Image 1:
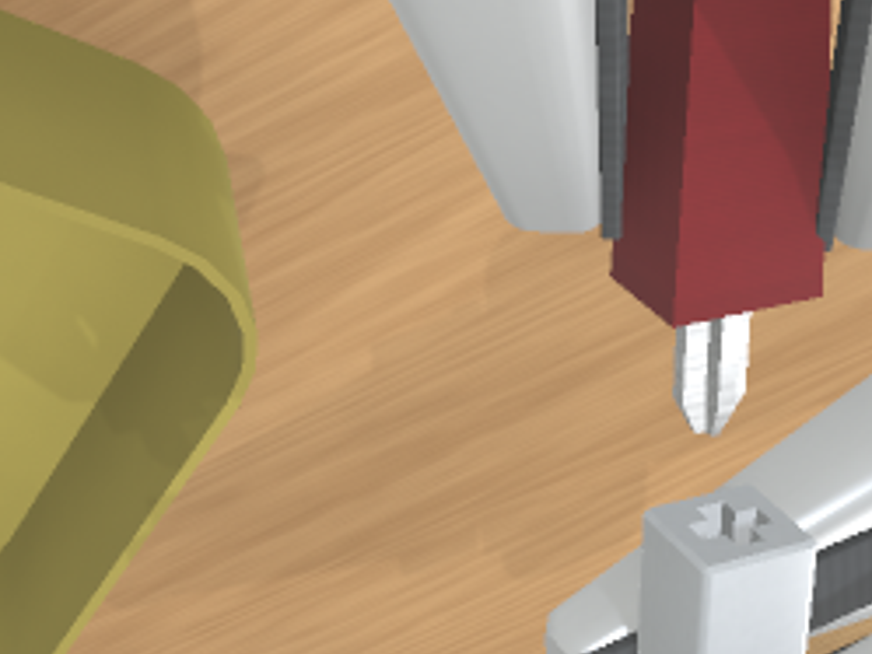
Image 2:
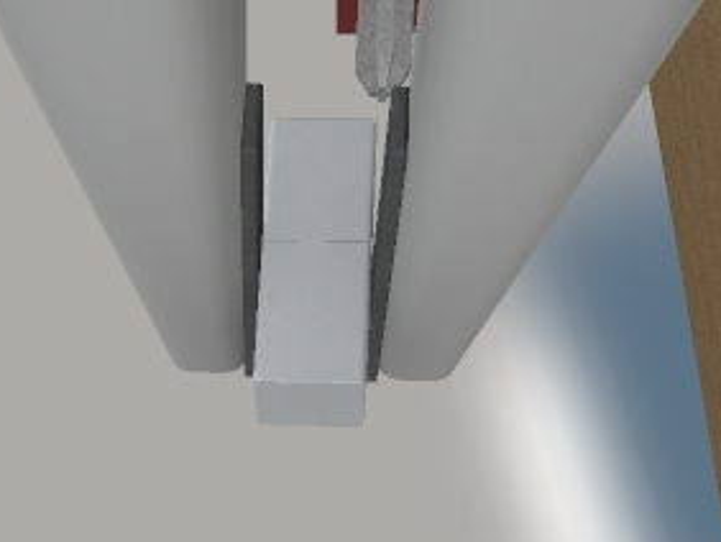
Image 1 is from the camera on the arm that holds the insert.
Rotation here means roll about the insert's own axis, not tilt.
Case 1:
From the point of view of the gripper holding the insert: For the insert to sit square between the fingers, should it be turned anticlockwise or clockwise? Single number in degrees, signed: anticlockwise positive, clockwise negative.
-31
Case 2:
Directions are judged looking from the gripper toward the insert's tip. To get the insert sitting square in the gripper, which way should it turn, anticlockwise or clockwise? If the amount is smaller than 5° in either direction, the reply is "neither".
Clockwise
